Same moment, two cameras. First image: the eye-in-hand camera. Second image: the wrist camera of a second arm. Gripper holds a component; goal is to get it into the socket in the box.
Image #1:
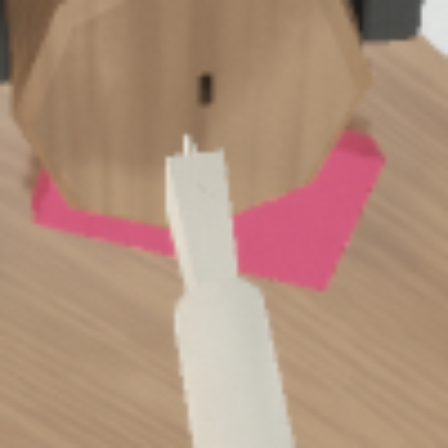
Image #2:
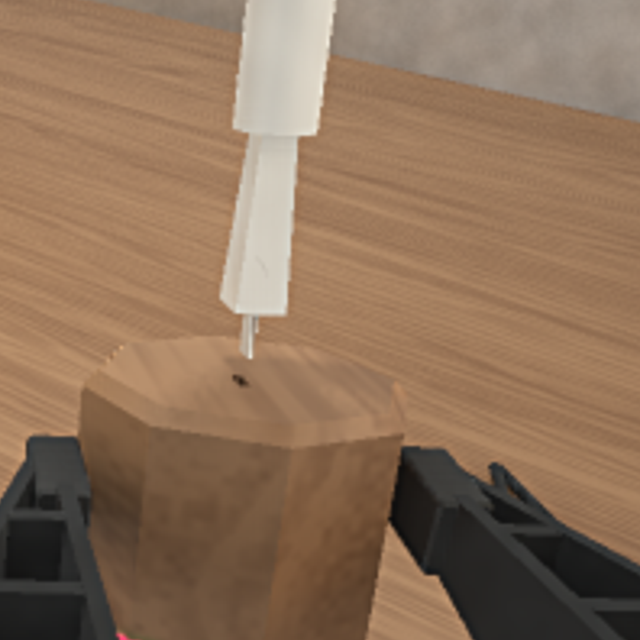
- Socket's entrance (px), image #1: x=206, y=89
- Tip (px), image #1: x=188, y=146
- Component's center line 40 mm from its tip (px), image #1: x=230, y=379
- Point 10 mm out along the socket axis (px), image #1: x=216, y=141
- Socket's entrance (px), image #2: x=240, y=381
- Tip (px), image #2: x=246, y=353
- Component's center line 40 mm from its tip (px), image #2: x=283, y=52
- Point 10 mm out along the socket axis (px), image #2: x=250, y=308
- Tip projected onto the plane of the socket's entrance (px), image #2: x=244, y=365
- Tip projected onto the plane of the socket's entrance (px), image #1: x=186, y=137
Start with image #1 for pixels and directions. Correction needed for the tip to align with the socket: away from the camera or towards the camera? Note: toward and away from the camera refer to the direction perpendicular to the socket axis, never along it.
Towards
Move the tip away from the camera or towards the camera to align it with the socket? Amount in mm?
Towards, 6.6 mm
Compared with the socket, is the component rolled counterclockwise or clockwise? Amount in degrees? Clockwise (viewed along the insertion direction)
Hard to tell from this view: probably between 13° clockwise and 23° counterclockwise. I'd look again from closer, or from another side.
